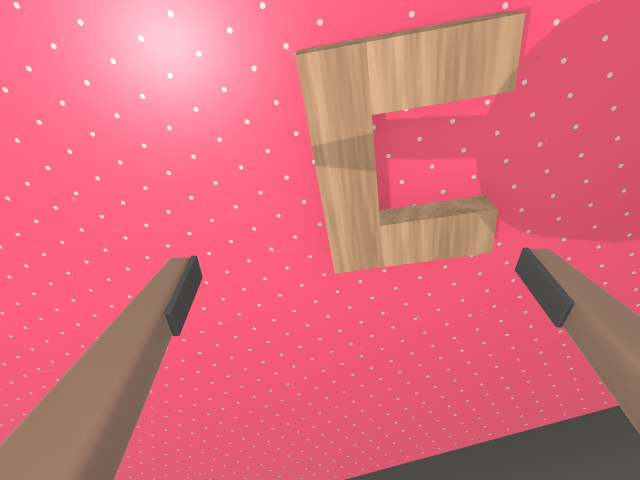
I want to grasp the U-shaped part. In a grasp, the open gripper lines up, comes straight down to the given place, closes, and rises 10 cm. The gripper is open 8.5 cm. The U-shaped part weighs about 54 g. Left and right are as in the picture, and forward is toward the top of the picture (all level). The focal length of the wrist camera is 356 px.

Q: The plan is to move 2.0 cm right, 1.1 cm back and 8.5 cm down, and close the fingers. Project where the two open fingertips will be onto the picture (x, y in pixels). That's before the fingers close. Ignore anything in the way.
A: (292, 172) and (468, 168)

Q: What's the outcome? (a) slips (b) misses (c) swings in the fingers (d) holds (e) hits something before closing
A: d

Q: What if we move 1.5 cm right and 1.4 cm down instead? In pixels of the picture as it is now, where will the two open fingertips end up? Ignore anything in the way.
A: (263, 236) and (546, 229)

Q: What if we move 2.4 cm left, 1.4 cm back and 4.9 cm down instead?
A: (179, 217) and (390, 212)

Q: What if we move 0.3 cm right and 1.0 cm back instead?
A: (215, 294) and (516, 287)

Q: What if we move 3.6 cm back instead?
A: (221, 352) and (482, 346)

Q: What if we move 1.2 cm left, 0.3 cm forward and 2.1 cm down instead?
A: (176, 215) and (451, 209)

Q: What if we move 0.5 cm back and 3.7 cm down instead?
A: (230, 212) and (465, 207)

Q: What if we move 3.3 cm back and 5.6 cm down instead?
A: (247, 245) and (436, 240)
